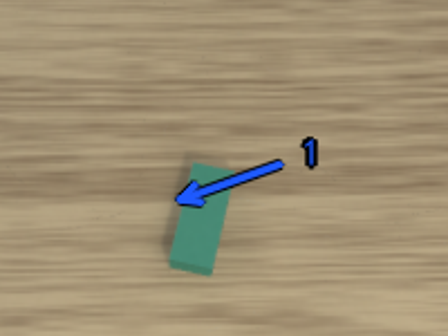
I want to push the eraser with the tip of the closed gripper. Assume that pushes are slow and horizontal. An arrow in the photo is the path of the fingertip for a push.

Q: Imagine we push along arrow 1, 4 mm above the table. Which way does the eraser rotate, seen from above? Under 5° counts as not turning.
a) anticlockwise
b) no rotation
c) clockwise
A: a

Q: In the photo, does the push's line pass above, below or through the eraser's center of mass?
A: Above it

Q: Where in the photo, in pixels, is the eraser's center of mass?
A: (202, 218)

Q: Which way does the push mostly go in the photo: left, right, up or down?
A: left

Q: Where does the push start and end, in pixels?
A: From (279, 164) to (181, 199)
